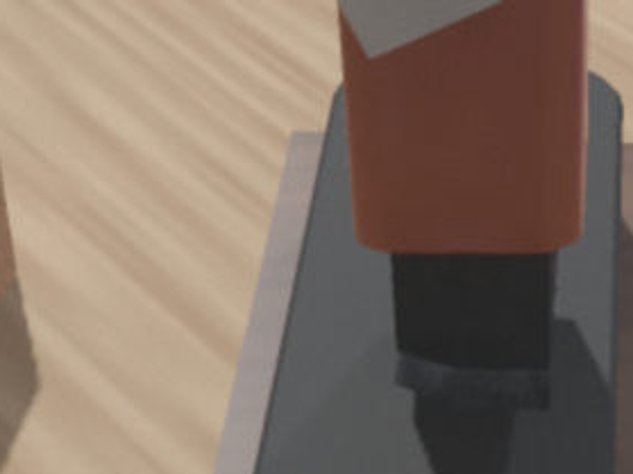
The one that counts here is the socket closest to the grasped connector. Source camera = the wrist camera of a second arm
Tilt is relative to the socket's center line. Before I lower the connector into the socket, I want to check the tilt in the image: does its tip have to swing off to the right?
No

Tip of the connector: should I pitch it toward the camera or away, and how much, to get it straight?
Away, 2°

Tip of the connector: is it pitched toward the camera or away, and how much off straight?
Toward, 2°
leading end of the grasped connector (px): (478, 312)
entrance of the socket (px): (476, 343)
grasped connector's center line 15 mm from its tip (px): (472, 130)
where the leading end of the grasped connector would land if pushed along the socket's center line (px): (477, 343)
